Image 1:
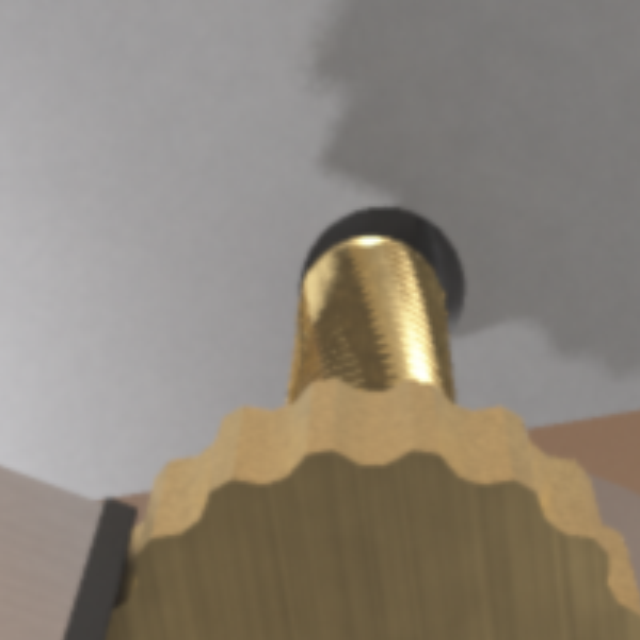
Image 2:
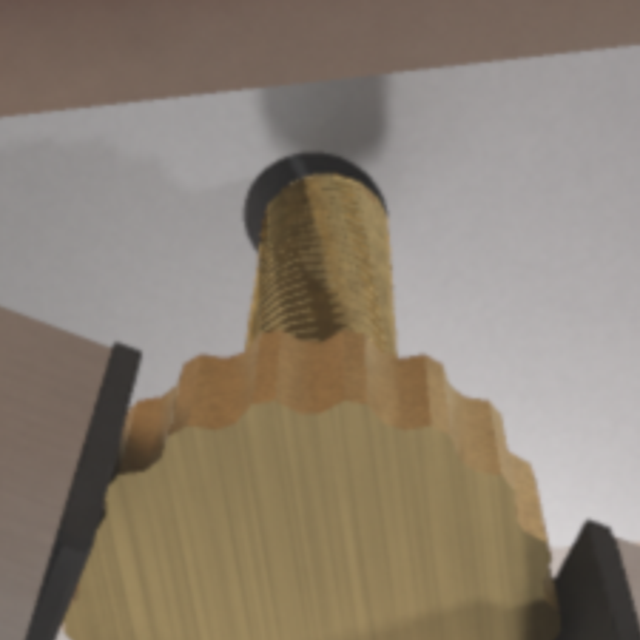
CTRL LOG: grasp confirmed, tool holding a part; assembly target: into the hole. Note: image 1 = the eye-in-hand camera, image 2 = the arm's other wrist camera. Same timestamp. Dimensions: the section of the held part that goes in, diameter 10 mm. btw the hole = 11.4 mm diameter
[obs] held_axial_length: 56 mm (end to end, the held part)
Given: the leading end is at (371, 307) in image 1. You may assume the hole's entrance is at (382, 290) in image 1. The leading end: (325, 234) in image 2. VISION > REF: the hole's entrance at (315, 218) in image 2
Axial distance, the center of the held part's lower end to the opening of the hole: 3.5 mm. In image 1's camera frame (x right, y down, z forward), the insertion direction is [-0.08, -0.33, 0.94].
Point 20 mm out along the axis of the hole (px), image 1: (410, 340)
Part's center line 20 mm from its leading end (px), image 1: (371, 411)
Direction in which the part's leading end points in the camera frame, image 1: [-0.01, -0.46, 0.89]
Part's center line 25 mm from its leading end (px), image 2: (320, 365)
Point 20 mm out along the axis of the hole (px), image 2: (289, 353)
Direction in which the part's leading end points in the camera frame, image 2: [-0.01, -0.46, 0.89]
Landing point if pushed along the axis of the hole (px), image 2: (328, 213)
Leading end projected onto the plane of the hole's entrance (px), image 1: (367, 299)

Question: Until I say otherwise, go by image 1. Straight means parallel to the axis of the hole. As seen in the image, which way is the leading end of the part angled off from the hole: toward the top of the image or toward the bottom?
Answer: top

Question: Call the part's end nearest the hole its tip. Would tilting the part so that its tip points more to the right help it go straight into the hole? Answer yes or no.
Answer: no

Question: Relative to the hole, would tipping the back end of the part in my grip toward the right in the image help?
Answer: Yes

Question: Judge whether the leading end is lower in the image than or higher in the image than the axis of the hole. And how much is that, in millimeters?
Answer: 0.6 mm lower

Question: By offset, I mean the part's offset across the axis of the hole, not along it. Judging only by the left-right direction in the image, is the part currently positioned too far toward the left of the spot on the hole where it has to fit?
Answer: Yes
